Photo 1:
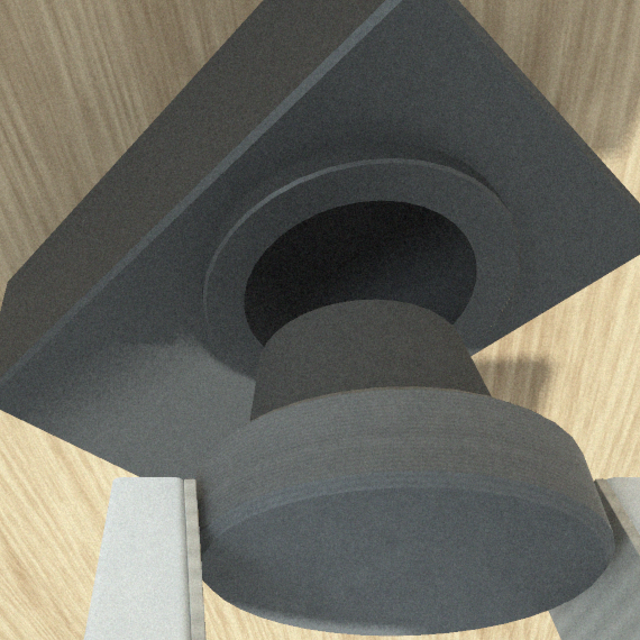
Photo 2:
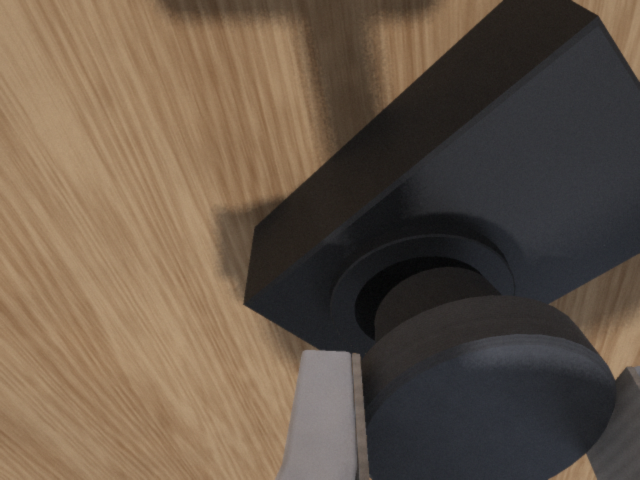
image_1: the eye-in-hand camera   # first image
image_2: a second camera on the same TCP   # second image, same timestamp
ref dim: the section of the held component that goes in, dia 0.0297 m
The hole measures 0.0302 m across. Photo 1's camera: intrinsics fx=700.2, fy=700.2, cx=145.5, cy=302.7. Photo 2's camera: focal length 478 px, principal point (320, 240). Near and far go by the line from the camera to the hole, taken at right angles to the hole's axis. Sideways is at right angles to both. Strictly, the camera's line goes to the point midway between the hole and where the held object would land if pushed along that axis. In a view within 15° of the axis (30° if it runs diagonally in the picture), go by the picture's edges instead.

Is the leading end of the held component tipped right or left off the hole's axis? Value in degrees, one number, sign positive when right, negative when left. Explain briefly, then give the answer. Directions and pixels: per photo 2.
Leading end at (436, 317)
20 mm back along its center line: (470, 397)
If it were straight, that would be at (460, 405)
The difference has a component of 11.9 px right
At about 5.99 px/mm, that's 11.9 / 5.99 = 2.0 mm
Its rear end leans asin(2.0 / 20) = 6° that way, so its leading end points left
=> -6
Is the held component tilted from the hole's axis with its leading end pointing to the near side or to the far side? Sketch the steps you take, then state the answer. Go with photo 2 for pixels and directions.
Leading end at (436, 317)
20 mm back along its center line: (470, 397)
If it were straight, that would be at (460, 405)
The difference has a component of 5.2 px to the near side
At about 3.19 px/mm, that's 5.2 / 3.19 = 1.6 mm
Its rear end leans asin(1.6 / 20) = 5° that way, so its leading end points to the far side
=> Far side
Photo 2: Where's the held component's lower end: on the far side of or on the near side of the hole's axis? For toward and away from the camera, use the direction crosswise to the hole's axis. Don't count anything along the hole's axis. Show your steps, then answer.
Photo 2: leading end at (436, 317), hole at (421, 307)
Photo 1: leading end at (358, 365), hole at (357, 295)
Let g be the gap along the axis, d the offset away from photo 2's camera, and s the offset to the right in photo 2
s ≈ 2.4 mm
In photo 2 it looks 2.7 mm out along the axis: 0.75 g + 0.66 d - 0.01 s = 2.7
In photo 1 it looks 8.7 mm out along the axis: 0.69 g - 0.72 d - 0.02 s = 8.7
Solving: g = 7.8 mm, d = -4.7 mm
=> Near side
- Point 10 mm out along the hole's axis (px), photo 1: (374, 349)
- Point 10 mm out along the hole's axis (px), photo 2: (430, 342)
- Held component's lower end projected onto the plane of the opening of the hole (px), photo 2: (429, 290)
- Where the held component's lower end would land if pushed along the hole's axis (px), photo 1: (346, 323)
